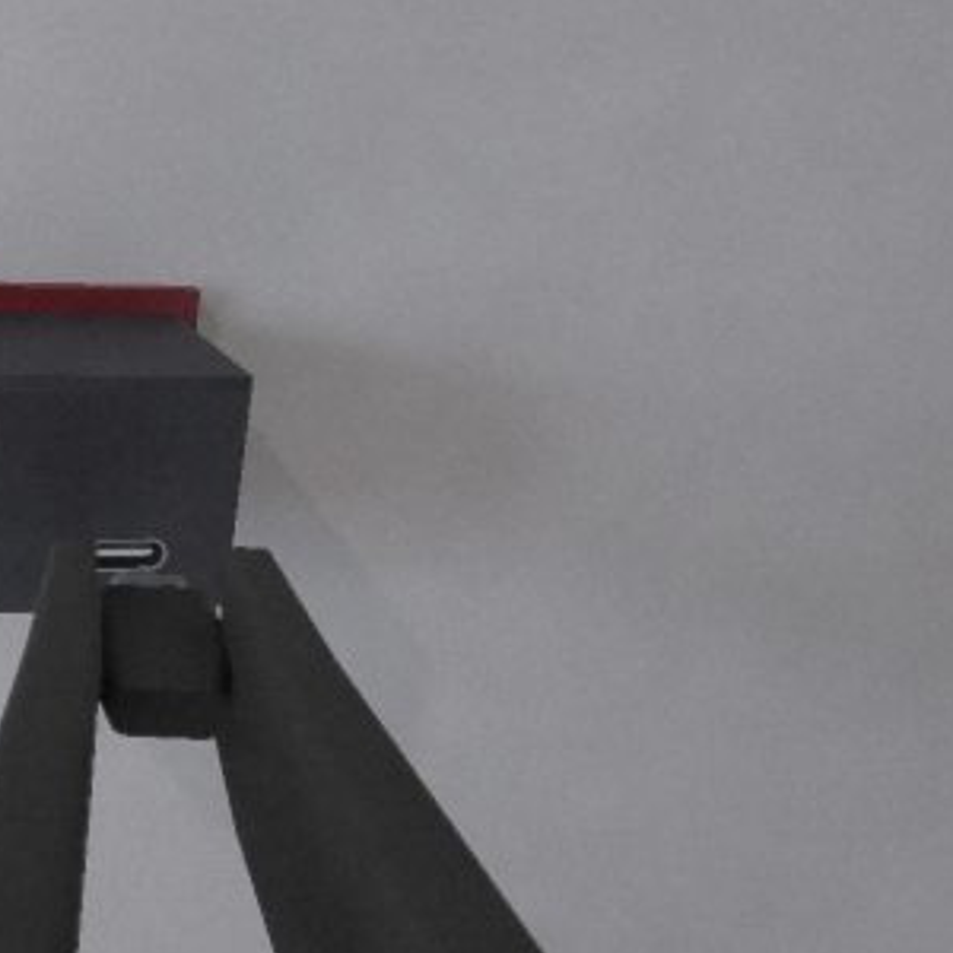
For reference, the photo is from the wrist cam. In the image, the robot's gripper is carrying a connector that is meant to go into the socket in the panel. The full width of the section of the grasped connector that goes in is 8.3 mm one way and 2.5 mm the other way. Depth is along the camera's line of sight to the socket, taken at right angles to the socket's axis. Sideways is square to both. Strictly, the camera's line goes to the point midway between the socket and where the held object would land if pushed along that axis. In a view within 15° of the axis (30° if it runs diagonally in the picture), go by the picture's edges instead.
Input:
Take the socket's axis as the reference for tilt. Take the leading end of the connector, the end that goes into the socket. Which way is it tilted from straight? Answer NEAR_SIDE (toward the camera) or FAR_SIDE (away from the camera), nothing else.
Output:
FAR_SIDE
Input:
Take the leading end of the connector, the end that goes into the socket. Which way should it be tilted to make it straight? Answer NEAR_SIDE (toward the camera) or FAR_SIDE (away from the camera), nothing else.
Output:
NEAR_SIDE
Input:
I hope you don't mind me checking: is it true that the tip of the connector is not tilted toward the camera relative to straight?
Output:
Yes
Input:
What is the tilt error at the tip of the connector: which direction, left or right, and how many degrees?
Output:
Right, 9°
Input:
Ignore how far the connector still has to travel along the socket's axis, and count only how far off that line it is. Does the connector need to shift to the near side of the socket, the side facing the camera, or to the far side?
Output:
far
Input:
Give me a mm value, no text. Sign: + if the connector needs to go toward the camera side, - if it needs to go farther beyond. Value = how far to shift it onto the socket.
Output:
-1.5
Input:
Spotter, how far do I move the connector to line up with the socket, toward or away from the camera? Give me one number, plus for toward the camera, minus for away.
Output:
-1.5 mm
